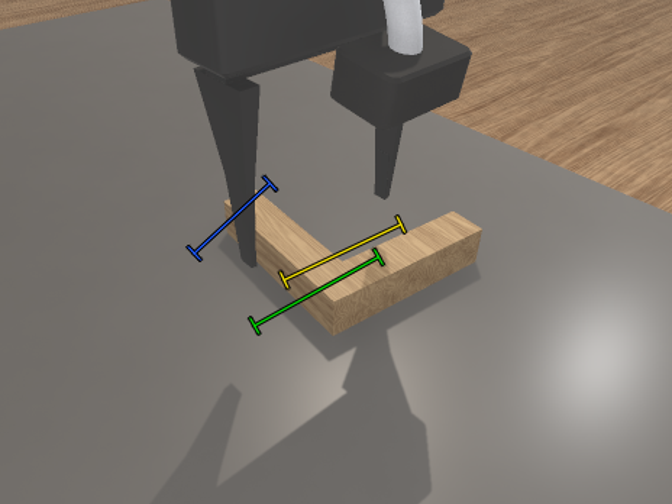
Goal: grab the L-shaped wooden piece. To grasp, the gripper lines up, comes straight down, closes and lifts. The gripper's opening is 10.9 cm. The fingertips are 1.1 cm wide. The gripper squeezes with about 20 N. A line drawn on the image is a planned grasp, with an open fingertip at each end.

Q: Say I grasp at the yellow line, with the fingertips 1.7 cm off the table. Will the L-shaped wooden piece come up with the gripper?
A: Yes.
